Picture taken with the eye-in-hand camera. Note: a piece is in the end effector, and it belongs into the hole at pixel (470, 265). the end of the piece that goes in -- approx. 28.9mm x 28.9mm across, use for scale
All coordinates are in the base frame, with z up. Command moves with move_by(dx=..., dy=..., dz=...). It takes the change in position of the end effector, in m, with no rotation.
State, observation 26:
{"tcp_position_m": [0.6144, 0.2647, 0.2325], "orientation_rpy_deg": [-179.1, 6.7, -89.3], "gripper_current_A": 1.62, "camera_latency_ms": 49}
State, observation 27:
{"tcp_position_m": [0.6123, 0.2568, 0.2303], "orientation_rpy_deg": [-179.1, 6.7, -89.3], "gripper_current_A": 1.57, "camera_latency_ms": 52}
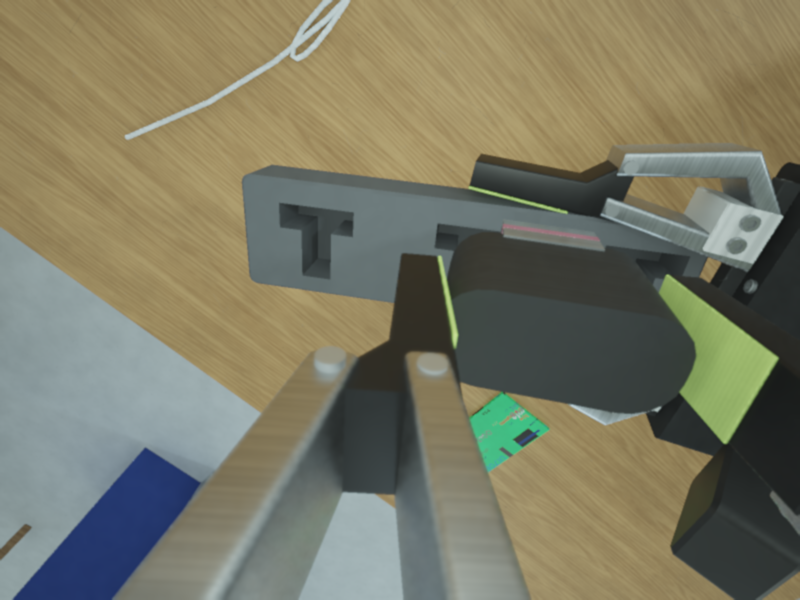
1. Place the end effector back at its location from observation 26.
move_by(dx=0.0021, dy=0.0079, dz=0.0022)
